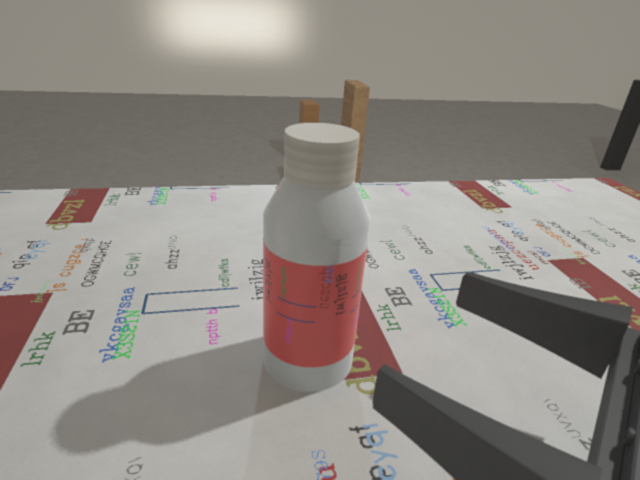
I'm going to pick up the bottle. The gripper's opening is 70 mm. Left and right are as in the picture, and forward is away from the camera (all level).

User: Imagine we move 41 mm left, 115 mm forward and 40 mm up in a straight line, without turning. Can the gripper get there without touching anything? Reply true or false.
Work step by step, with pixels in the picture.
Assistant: Path of the gripper's tip: [424, 329] to [323, 138]
Height above the table: 47 mm to 87 mm
After 45 mm, a finger hits the bottle at [334, 291].
Answer: false
